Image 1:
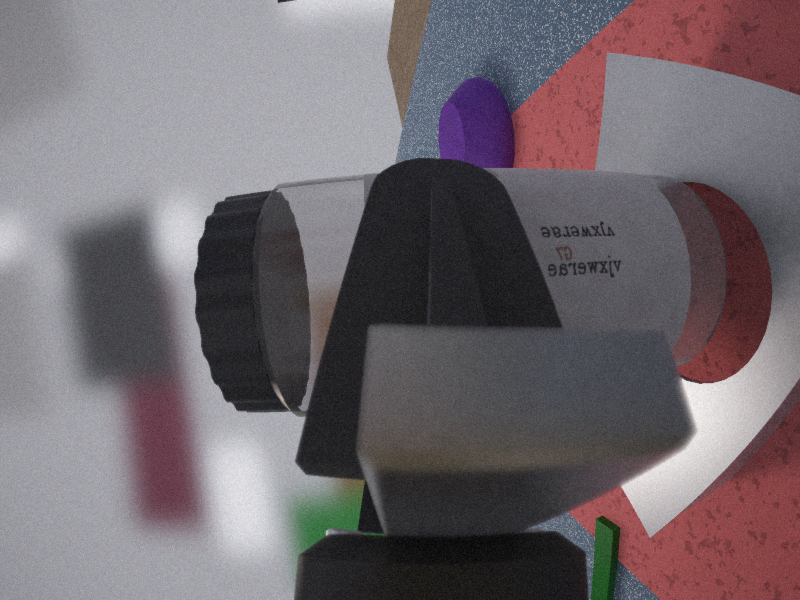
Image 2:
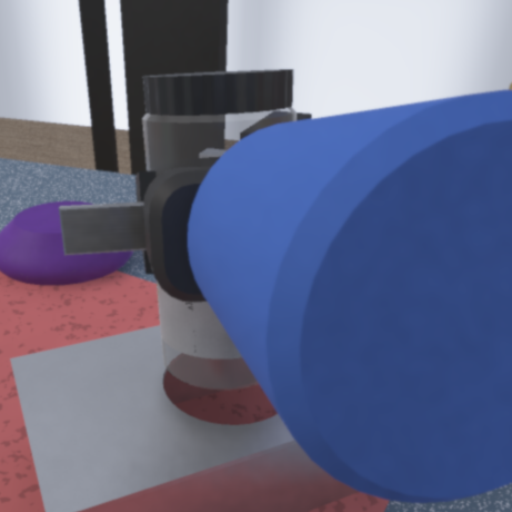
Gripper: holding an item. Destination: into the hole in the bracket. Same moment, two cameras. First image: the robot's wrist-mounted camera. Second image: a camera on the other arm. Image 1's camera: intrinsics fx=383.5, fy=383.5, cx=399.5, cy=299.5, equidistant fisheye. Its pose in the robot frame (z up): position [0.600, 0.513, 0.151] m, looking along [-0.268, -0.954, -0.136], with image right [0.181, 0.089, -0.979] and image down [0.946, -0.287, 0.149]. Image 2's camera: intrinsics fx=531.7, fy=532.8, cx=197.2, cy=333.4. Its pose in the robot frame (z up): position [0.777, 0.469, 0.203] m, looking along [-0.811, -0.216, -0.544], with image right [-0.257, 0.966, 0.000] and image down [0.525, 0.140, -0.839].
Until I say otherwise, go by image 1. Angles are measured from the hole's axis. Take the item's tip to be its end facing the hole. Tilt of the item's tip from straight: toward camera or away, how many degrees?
Toward, 5°

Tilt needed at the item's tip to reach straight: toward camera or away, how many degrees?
Away, 5°

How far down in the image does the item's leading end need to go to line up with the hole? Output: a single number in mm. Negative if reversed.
5

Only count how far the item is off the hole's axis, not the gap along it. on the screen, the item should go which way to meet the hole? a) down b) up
a

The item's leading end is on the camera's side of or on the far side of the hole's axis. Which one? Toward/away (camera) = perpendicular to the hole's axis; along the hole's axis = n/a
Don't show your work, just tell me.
far side
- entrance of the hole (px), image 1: [688, 284]
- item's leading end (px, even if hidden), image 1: [661, 271]
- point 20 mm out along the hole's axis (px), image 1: [645, 294]
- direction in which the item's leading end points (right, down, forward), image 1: [1.00, -0.08, 0.04]
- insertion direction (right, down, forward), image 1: [0.98, -0.15, 0.14]
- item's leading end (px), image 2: [225, 358]
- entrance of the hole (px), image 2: [229, 379]
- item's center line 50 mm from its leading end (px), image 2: [222, 255]
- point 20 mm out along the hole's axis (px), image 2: [230, 342]
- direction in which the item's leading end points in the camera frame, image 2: [0.05, 0.89, 0.45]
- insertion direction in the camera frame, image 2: [0.00, 0.84, 0.54]
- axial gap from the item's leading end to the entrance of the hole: 6 mm
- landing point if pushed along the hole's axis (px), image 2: [224, 369]
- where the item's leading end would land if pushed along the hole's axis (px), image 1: [674, 269]

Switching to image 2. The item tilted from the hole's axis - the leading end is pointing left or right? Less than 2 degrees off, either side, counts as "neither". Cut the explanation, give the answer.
right

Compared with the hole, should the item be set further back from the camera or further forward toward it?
Further forward
